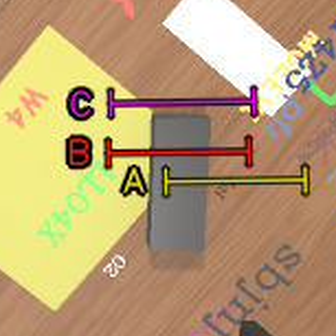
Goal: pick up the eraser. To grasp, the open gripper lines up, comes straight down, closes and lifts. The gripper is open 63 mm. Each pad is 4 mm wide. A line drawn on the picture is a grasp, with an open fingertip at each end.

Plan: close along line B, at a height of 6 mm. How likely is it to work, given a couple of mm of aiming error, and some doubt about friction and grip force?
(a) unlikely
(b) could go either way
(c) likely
c
